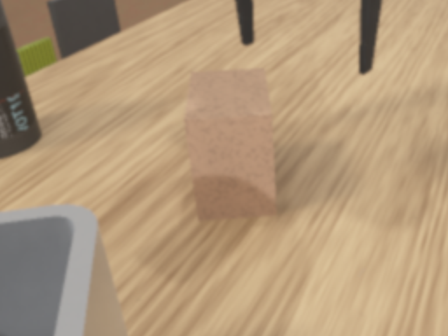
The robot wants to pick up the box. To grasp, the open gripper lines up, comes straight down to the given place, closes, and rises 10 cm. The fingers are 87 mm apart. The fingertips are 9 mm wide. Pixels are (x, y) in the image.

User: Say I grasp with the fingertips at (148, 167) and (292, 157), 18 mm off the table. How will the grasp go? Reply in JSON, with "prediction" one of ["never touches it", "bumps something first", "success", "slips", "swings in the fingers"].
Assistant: {"prediction": "success"}
